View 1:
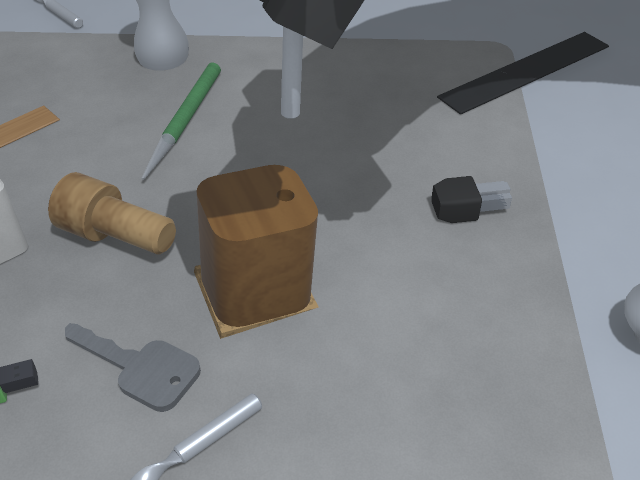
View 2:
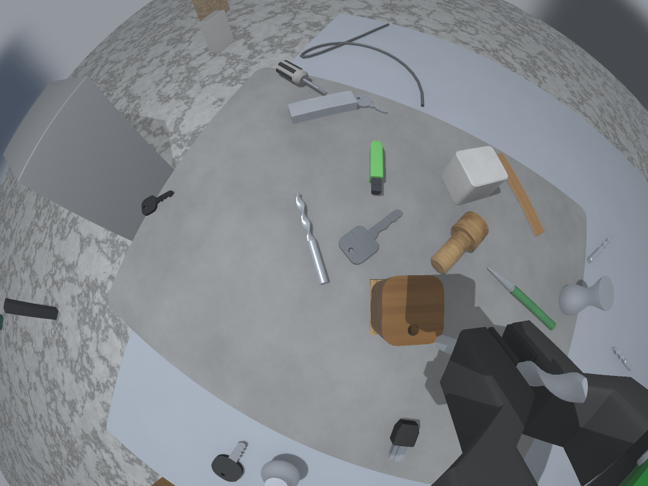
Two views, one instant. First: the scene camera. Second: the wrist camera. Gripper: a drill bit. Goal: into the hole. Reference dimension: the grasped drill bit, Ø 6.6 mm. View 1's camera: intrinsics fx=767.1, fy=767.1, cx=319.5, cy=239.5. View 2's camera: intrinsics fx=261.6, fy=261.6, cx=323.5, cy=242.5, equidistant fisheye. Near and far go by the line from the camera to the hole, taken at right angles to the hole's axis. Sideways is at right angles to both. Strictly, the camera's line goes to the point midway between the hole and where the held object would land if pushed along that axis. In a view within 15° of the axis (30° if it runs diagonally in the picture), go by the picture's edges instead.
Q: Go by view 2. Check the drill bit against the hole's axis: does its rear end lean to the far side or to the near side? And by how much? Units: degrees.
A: far side, 3.5°
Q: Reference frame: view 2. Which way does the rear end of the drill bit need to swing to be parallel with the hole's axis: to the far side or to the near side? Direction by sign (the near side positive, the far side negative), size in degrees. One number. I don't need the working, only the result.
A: 3.5
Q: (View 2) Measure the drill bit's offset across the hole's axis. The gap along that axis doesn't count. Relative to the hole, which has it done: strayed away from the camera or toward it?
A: away
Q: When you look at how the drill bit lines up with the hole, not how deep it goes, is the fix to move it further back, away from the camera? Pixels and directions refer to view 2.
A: No
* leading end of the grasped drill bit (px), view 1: (290, 114)
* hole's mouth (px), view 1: (285, 195)
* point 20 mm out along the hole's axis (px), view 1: (287, 153)
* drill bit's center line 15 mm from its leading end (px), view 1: (291, 76)
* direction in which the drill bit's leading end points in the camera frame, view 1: [-0.06, 0.76, 0.65]
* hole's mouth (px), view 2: (413, 329)
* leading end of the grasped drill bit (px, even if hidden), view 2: (440, 342)
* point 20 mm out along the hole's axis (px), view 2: (424, 334)
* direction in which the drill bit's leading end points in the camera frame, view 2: [-0.02, 0.18, 0.98]
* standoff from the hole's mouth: 34.6 mm
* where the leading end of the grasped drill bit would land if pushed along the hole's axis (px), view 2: (417, 332)
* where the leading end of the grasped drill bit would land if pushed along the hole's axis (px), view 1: (286, 190)
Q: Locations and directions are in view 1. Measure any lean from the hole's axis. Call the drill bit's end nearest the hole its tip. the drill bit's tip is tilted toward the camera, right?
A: yes
